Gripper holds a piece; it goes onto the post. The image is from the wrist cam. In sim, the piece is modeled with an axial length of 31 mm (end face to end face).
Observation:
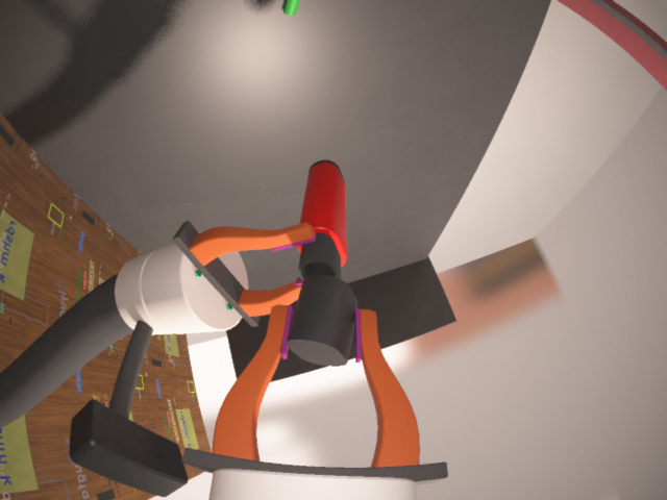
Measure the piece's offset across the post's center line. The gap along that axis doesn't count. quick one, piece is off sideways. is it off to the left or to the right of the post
to the right

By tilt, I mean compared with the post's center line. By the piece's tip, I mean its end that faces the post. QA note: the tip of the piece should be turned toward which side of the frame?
Left

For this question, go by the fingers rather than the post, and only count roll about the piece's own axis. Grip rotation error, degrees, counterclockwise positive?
+22°

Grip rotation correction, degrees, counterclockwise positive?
-22°

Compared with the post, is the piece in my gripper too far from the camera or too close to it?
It's too close to the camera.

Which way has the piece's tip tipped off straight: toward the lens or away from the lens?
Toward the lens, by 11°.
